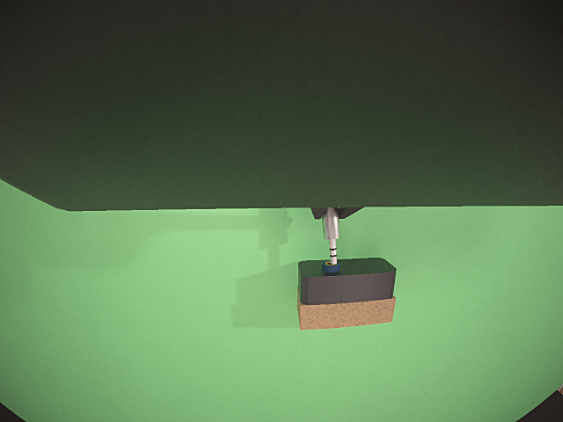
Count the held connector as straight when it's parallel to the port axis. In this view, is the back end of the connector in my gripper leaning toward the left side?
Yes
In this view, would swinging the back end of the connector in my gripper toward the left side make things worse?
Yes
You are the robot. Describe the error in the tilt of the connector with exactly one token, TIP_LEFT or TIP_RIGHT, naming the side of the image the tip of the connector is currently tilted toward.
TIP_RIGHT
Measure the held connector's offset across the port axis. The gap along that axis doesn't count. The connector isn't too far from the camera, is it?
No, it isn't.
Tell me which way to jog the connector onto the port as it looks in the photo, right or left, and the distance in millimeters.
Left, 1.5 millimeters
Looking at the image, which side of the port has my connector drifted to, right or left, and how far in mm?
Right, 1.5 mm
